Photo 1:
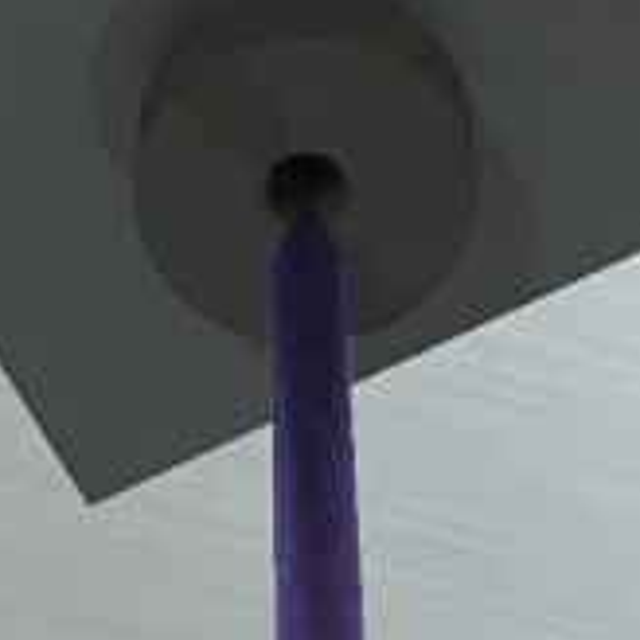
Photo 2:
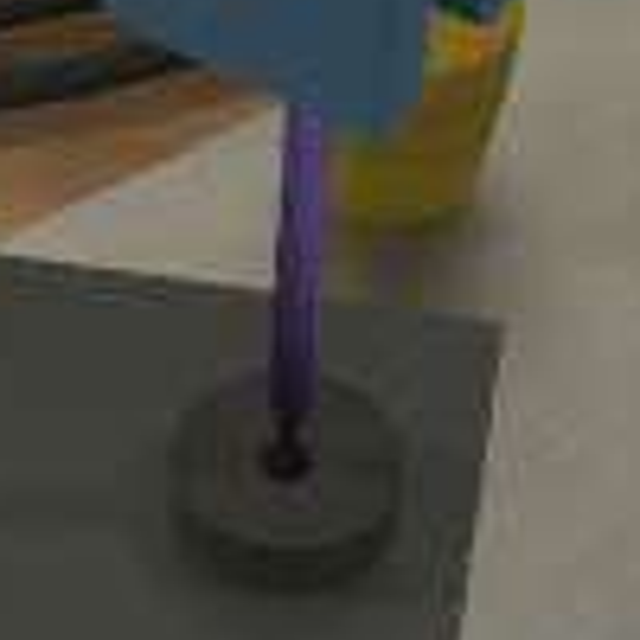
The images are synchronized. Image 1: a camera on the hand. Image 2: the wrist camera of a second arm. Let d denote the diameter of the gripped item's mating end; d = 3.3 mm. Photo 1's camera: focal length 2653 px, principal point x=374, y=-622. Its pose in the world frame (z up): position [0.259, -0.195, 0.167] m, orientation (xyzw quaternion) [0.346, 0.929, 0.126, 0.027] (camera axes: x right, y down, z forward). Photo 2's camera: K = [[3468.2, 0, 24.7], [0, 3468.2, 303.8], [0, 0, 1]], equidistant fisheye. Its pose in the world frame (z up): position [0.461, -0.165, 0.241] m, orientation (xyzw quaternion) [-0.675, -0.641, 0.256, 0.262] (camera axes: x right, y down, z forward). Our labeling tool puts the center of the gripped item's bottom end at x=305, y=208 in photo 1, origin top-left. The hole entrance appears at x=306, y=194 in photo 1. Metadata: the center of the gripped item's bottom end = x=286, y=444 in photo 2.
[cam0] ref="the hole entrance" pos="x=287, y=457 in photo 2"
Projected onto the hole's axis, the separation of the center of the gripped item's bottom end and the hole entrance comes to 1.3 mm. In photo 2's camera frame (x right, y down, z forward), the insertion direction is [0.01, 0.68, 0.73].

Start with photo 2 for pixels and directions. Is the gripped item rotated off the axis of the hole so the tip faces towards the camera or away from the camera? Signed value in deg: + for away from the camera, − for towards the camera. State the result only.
-0.3
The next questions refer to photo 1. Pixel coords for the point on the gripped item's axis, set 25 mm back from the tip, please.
x=317, y=571
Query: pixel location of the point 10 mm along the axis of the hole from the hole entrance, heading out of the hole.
x=309, y=319
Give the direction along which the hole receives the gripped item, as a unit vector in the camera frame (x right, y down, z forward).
[-0.04, -0.25, 0.97]
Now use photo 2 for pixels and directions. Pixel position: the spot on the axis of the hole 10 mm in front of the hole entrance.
x=294, y=362
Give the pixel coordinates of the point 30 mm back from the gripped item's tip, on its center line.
x=309, y=138
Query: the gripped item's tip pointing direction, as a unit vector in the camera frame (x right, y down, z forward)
[0.01, 0.68, 0.73]
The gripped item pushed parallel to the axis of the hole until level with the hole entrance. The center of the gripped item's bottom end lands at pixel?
x=285, y=456
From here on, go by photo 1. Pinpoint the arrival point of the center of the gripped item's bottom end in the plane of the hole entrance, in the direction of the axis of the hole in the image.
x=305, y=192
